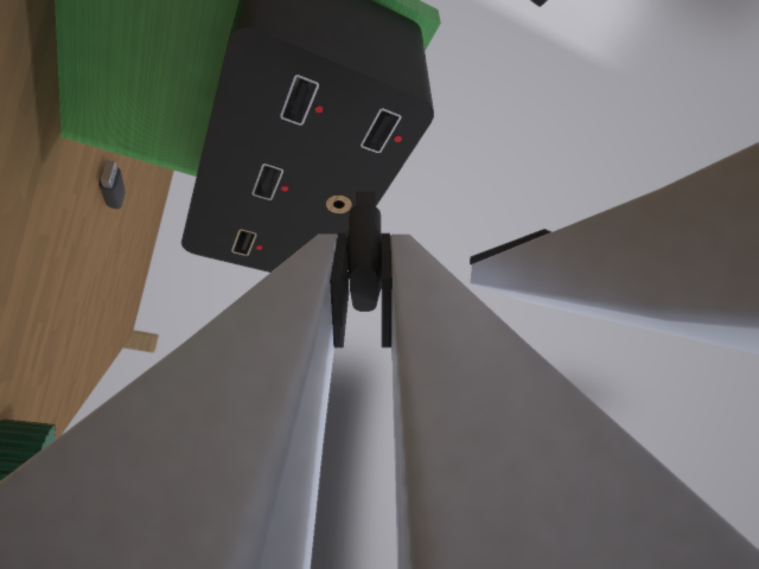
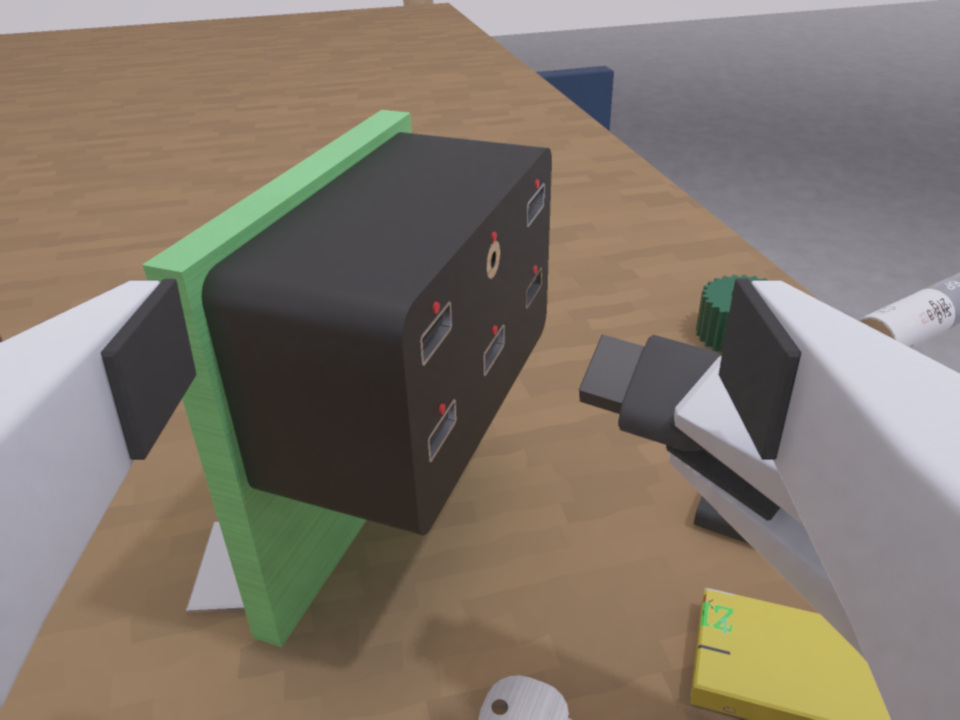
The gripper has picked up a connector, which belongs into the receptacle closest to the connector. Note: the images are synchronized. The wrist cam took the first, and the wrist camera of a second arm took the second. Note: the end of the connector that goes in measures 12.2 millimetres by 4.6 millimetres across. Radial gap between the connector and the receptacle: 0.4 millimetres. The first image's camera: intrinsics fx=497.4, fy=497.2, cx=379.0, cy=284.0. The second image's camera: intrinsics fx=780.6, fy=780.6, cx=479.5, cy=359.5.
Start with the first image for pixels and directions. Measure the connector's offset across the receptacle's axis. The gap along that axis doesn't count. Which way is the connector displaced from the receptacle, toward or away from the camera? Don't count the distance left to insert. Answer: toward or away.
away
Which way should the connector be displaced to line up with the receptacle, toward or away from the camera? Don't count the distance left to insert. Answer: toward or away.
toward
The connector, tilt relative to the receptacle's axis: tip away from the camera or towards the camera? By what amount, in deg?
6° away
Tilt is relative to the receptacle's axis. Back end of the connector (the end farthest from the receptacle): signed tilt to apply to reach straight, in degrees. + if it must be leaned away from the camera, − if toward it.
6°
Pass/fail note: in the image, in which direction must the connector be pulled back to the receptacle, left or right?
Right
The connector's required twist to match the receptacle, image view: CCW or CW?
CW
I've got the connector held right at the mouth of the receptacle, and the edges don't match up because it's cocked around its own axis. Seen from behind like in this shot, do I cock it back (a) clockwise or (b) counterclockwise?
a
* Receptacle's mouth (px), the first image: [380, 131]
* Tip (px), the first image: [366, 210]
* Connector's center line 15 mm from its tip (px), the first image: [365, 254]
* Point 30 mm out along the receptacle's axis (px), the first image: [384, 210]
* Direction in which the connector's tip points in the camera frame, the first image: [0.00, -0.76, 0.65]
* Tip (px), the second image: [590, 367]
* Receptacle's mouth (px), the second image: [436, 332]
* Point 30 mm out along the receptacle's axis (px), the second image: [594, 362]
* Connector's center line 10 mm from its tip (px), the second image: [643, 383]
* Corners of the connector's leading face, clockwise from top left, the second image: [601, 333], [601, 347], [578, 401], [578, 389]
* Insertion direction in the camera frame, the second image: [-0.94, -0.18, 0.30]
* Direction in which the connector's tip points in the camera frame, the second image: [-0.91, -0.28, 0.32]
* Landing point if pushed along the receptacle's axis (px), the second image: [443, 339]
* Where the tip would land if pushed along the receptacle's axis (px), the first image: [364, 135]
